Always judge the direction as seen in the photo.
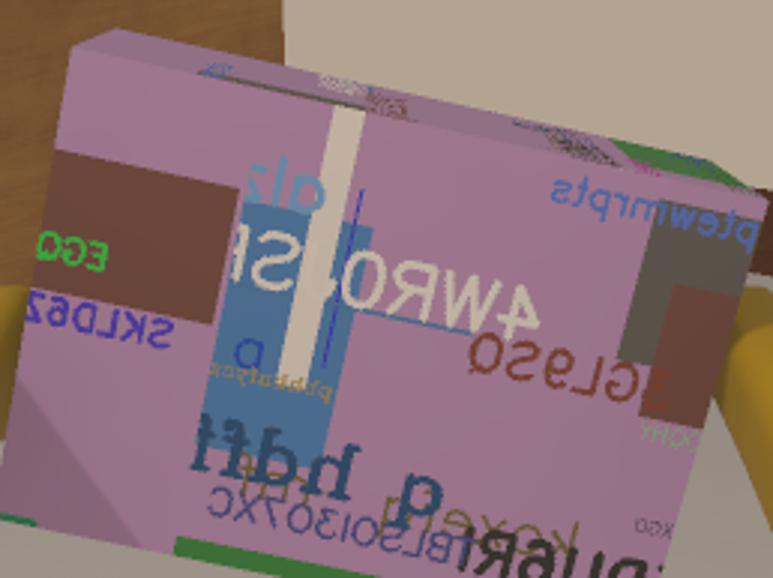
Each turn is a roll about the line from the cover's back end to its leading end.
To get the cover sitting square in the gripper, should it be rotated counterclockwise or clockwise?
counterclockwise

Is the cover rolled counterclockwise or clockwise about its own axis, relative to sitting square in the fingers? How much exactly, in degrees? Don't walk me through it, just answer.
12 degrees clockwise
